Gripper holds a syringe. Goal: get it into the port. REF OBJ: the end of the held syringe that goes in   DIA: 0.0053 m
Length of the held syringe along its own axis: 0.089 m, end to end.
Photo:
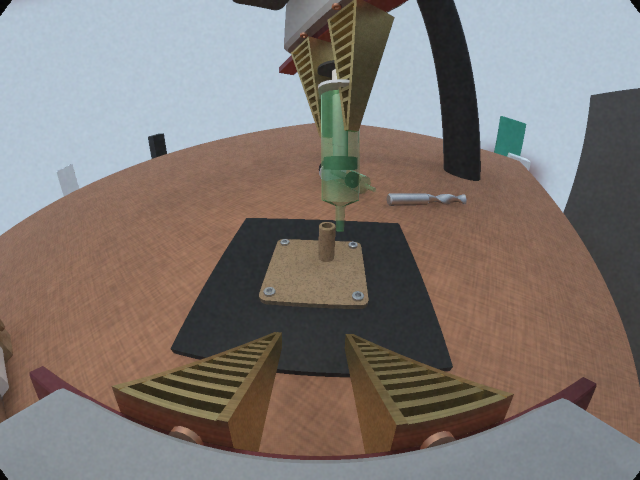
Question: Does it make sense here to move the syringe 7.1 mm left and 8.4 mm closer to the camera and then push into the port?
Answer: Not yet. That move goes the wrong way. Swing the syringe's upper end 2 degrees right and 18 degrees closer to the camera, pivoting on its leading end. Move the syringe 7.1 mm left and 8.4 mm farther from the camera. Then guide it straight in.

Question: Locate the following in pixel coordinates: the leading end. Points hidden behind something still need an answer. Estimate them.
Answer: [340, 230]

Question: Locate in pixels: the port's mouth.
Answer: [327, 225]

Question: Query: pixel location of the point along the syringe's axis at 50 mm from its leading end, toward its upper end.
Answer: [340, 136]

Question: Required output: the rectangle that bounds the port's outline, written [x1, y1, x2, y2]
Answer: [322, 223, 332, 228]

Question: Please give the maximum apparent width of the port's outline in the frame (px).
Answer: 11 px

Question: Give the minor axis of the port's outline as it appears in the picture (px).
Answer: 5 px

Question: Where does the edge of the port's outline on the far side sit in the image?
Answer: [327, 223]

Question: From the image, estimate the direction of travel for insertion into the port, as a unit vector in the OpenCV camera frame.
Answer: [-0.01, 0.84, 0.54]

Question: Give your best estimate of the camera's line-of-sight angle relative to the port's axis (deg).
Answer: 61 degrees

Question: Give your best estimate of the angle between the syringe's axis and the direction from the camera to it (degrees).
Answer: 78 degrees

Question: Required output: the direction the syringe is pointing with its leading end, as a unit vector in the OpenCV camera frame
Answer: [0.00, 0.97, 0.25]

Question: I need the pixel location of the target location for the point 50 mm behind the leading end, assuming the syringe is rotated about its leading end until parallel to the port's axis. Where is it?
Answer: [344, 135]

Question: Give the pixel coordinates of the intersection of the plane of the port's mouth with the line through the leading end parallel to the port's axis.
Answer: [339, 233]
